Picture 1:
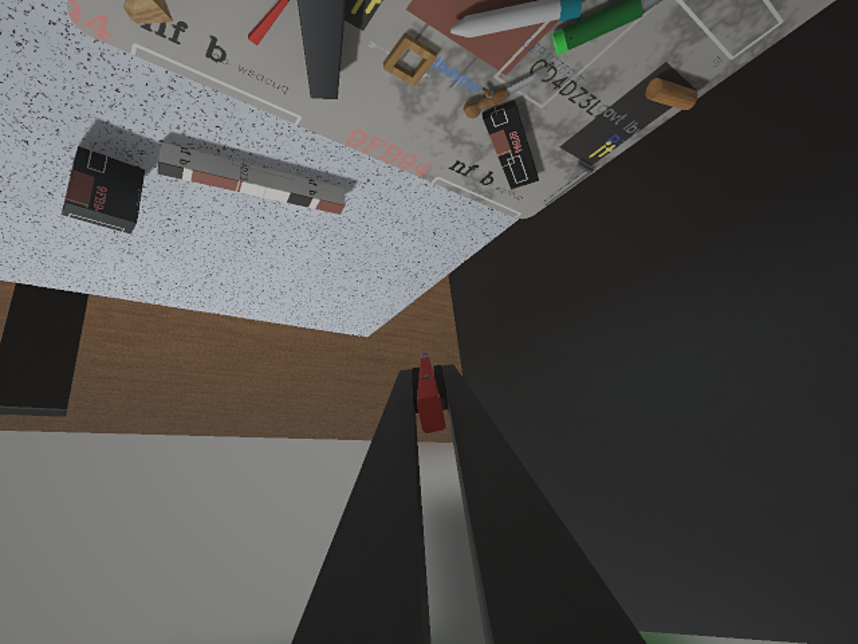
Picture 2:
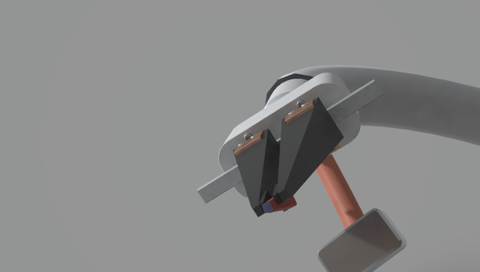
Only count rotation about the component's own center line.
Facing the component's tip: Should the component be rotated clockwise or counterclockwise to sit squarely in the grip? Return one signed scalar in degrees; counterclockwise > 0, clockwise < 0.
+5
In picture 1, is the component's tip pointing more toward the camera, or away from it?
away
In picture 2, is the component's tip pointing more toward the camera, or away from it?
toward
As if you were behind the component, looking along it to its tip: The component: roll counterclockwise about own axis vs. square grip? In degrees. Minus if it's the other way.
+5
